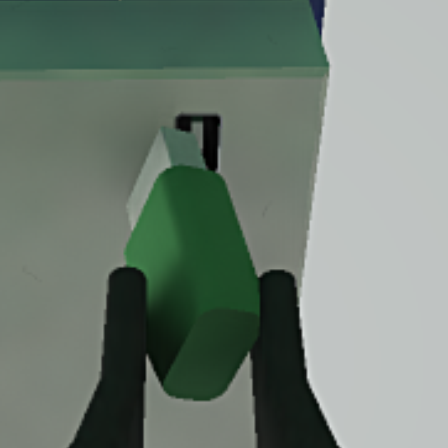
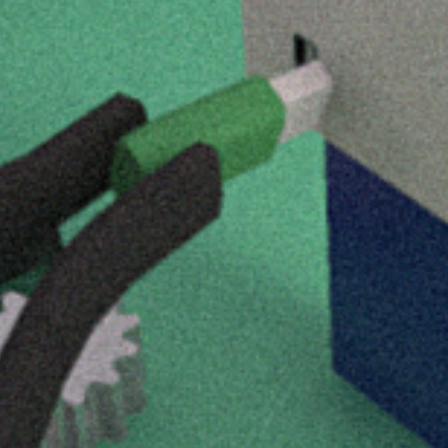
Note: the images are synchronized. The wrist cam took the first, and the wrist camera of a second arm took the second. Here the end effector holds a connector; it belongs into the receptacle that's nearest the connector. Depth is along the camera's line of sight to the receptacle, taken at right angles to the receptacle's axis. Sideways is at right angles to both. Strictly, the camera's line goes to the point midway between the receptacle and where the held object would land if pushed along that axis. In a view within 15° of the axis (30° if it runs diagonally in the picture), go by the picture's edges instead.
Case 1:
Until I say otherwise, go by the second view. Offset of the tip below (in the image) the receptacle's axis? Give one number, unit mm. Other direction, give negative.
3.7

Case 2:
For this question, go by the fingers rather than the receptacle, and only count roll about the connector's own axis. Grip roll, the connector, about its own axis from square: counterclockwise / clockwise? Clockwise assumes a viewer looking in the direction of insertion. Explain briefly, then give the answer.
Across its tip, its midline runs from (308, 81) to (325, 105)
Square in the fingers, that would run from (307, 85) to (326, 101)
So it's rolled about 20° clockwise
So: Clockwise

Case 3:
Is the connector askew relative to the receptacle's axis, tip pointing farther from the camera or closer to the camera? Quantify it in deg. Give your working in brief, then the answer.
If it were straight, the connector would be seen about 60° from end-on
It's seen about 63° from end-on
Its tail end leans 63 - 60 = 3° farther from the camera, so its tip points closer to the camera
So: 3° closer

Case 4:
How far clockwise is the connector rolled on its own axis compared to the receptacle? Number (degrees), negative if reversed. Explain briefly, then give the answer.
Across its tip, its midline runs from (308, 81) to (325, 105)
Matched to the receptacle, that would run from (307, 85) to (326, 101)
So it's rolled about 20° clockwise
So: 20

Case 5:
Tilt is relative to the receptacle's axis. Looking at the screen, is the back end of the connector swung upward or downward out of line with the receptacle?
upward

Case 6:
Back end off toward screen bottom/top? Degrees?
Toward screen top, 7°

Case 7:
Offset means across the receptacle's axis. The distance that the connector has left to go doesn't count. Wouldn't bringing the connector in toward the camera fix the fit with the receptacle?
No

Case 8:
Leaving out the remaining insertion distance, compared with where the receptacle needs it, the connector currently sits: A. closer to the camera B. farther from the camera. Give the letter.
A
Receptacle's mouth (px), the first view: (196, 160)
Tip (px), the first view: (159, 170)
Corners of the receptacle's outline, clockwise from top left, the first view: (177, 115), (220, 114), (215, 203), (174, 204)
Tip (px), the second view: (316, 93)
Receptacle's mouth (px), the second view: (306, 71)
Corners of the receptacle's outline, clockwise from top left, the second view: (293, 31), (317, 46), (319, 111), (296, 96)
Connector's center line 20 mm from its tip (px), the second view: (204, 144)
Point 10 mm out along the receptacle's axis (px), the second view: (257, 102)
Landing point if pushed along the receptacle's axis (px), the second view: (327, 86)
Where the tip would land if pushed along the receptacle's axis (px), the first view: (159, 160)

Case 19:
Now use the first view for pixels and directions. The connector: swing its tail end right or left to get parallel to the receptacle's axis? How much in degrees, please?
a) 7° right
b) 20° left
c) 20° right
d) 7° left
d
